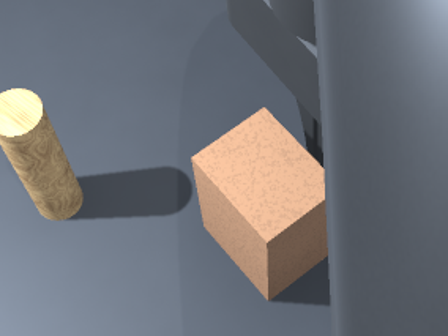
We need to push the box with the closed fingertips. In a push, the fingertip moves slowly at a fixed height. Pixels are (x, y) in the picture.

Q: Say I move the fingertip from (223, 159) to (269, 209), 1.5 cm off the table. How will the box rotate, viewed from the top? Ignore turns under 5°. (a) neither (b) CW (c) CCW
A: b
